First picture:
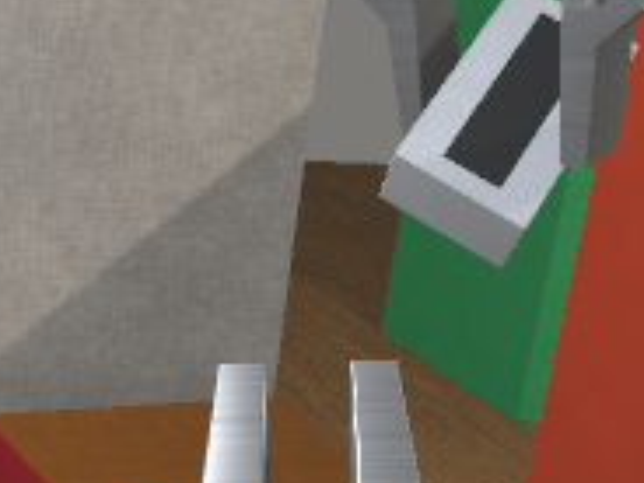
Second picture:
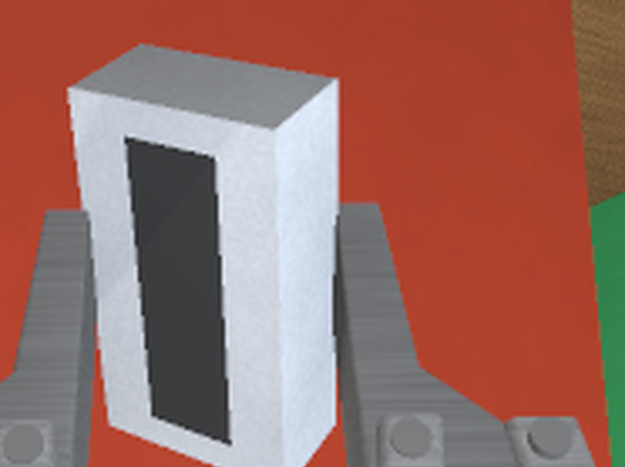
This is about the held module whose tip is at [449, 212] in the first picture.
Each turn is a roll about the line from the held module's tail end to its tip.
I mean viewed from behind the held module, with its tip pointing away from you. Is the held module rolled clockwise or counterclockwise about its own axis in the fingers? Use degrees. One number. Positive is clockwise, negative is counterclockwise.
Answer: -32
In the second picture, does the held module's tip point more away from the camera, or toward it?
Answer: toward
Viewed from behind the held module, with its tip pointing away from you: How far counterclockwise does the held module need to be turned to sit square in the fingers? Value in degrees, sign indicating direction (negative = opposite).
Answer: -32
